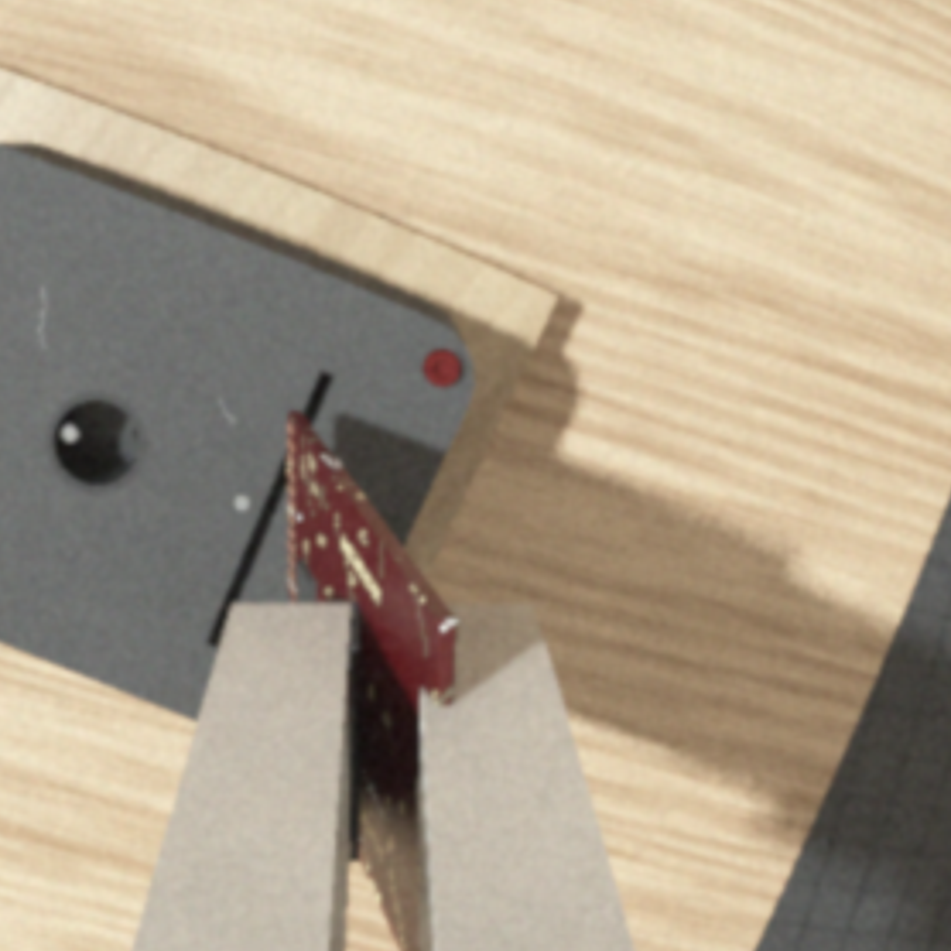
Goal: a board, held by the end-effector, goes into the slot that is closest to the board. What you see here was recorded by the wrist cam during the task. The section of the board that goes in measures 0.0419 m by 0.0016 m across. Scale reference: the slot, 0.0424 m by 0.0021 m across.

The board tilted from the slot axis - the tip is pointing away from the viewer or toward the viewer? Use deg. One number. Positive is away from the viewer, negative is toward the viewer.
-1
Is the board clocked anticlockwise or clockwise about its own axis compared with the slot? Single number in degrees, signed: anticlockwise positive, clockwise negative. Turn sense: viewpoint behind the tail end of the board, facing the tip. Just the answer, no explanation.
23
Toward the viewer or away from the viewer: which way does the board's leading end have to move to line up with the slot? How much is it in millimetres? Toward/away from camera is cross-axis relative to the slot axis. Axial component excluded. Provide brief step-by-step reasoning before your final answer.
Tip at [295, 563], slot at [268, 512]
Gap along the axis ≈ 8.7 mm
Pushed straight in, it lands at [298, 545]
Its miss has a component of 25.0 px away from the viewer
Scale that way ≈ 6.98 px/mm
Offset = 25.0 / 6.98 = 3.6 mm
=> toward, 3.6 mm
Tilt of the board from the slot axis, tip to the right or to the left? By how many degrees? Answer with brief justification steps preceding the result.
Tip at [295, 563]
50 mm back along its center line: [388, 734]
If it were straight, that would be at [269, 702]
The difference has a component of 124.1 px to the right
At about 9.81 px/mm, that's 124.1 / 9.81 = 12.7 mm
Its tail end leans asin(12.7 / 50) = 15° that way, so its tip points to the left
=> left, 15 degrees
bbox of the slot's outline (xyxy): [205, 369, 335, 649]
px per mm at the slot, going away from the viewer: 7.0
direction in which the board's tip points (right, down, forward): [-0.24, -0.42, 0.87]
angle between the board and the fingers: 15 degrees
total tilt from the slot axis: 15 degrees
